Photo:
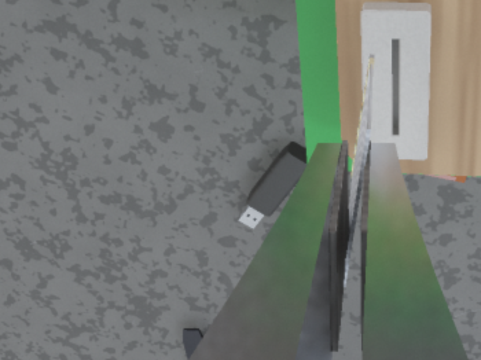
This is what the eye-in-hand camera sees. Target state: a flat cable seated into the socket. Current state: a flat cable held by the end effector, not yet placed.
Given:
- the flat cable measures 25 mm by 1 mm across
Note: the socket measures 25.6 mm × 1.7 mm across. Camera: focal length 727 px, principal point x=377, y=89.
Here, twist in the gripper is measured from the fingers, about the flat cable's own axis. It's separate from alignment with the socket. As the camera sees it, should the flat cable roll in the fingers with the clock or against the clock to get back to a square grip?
against the clock

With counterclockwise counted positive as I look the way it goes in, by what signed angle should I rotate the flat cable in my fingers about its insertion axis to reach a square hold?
9°

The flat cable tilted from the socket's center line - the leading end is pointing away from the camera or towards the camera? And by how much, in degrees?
16° away

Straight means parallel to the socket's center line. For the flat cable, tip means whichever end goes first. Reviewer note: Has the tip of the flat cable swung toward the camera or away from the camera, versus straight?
The tip has swung 16° away from the camera.

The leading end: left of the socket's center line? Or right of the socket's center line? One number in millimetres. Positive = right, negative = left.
-6

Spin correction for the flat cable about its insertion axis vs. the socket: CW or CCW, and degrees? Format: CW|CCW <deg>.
CCW 9

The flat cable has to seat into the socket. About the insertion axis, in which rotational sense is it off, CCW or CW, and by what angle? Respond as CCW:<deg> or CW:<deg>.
CW:9

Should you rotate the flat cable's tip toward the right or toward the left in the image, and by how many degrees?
Toward the right, 3°

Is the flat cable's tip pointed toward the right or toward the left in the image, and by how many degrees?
Toward the left, 3°
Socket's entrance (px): x=395, y=89
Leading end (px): x=363, y=109
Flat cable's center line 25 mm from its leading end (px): x=360, y=145
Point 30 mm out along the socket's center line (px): x=385, y=164
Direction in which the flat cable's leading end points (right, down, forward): [0.00, -0.24, 0.97]
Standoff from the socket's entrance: 11 mm
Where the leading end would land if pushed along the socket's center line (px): x=368, y=84
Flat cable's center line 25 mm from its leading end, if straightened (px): x=349, y=177
